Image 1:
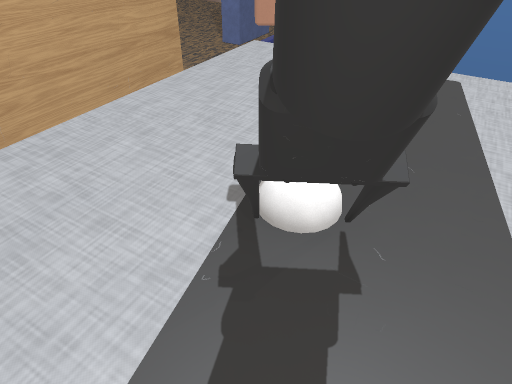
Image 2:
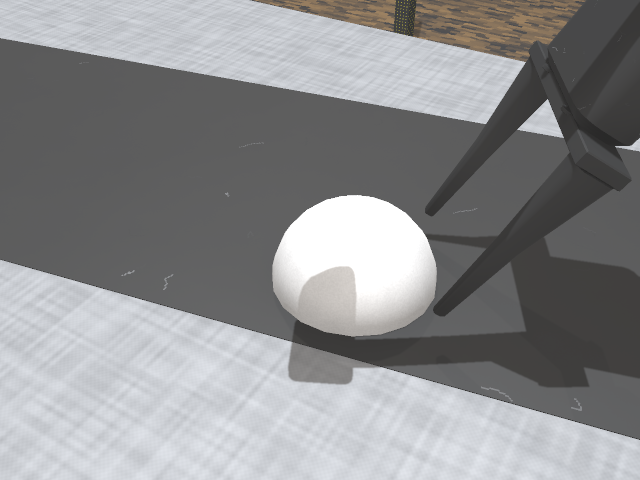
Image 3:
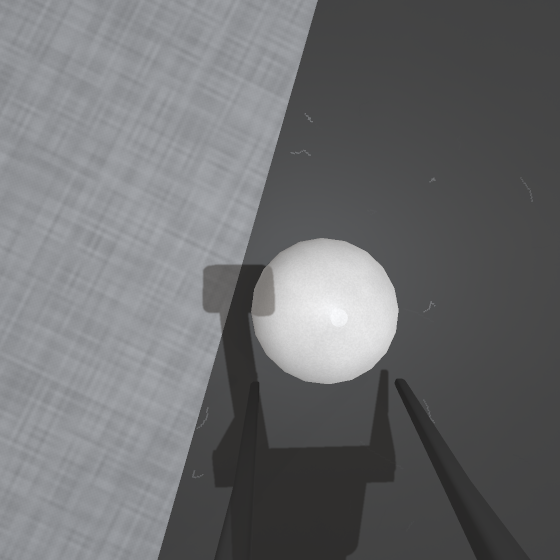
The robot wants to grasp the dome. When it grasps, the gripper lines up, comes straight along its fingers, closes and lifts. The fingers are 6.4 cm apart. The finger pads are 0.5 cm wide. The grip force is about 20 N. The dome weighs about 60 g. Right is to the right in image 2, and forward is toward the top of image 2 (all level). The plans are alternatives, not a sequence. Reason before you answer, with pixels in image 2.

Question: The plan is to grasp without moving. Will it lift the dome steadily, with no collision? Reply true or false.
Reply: Open fingertips: (437, 309) and (428, 215)
Their height above the table: 1.3 cm
Way in: clear.
The fingers overlap it by 0.2 cm from their tips.
They only catch its edge, so the first finger pushes it aside.
Answer: false

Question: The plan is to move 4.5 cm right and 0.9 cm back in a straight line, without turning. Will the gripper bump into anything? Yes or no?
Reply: Path of the gripper's tip: (432, 258) to (542, 272)
Height above the table: 1.3 cm to 1.3 cm
Nothing is in the way.
Answer: No

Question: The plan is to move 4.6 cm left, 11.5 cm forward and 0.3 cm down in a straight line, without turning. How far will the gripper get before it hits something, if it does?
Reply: Path of the gripper's tip: (432, 258) to (324, 132)
Height above the table: 1.3 cm to 1.0 cm
After 1.3 cm, a finger hits the dome at (418, 287).
Answer: About 1.3 cm
